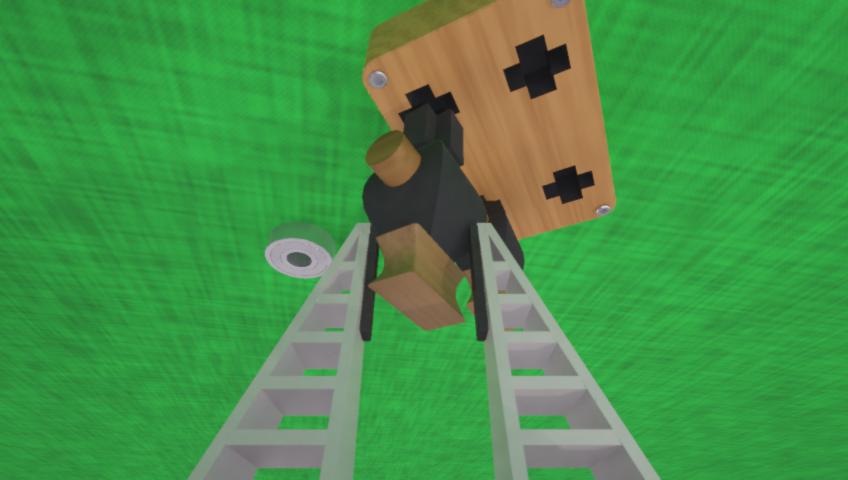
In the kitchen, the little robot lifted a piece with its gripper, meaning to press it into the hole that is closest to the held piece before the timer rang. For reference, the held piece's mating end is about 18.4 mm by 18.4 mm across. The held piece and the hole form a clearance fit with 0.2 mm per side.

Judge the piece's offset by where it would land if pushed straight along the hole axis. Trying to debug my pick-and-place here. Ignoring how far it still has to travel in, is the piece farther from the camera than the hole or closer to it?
Farther
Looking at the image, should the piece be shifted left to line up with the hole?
Yes
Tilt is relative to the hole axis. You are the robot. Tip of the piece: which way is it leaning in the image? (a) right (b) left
a
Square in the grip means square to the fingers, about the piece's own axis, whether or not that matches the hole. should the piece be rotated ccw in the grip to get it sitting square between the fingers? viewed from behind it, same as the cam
no
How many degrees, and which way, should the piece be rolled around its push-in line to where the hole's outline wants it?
6.5° clockwise.
